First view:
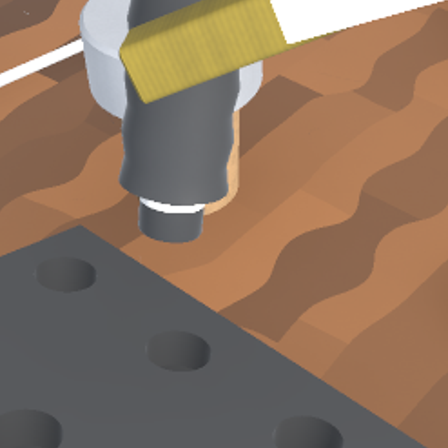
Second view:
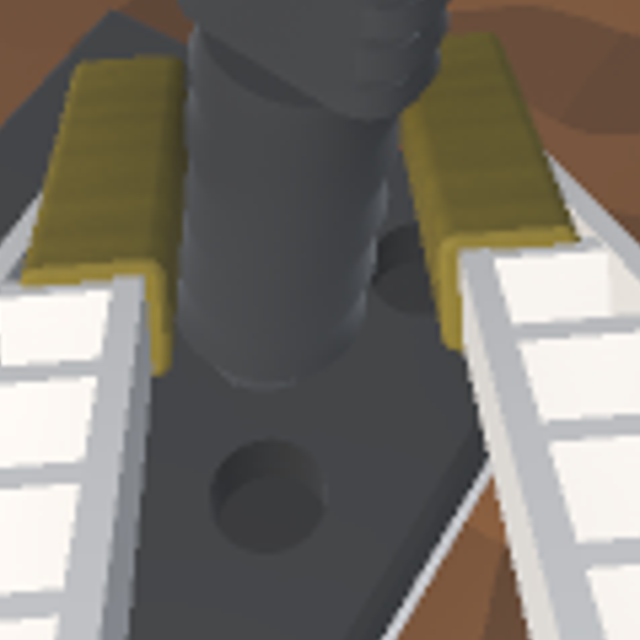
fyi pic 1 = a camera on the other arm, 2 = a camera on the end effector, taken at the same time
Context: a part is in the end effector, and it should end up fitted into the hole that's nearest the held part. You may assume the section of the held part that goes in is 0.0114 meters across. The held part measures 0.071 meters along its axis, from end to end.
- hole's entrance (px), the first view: (178, 350)
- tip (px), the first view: (169, 230)
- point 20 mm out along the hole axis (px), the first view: (186, 263)
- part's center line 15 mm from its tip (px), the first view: (176, 148)
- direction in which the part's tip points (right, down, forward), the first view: [-0.14, 0.83, 0.55]
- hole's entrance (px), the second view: (268, 494)
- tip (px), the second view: (262, 341)
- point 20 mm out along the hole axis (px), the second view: (258, 403)
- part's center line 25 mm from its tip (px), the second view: (282, 194)
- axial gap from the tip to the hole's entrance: 25.9 mm
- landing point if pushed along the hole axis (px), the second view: (274, 463)
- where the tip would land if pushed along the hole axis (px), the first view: (161, 345)

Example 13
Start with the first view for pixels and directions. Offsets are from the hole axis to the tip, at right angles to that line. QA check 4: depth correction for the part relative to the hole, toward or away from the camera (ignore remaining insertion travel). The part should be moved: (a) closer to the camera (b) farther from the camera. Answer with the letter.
a

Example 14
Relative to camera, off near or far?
Far

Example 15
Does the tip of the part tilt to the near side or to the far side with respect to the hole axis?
near side

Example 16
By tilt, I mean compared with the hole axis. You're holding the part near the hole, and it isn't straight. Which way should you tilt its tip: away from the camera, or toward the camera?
away
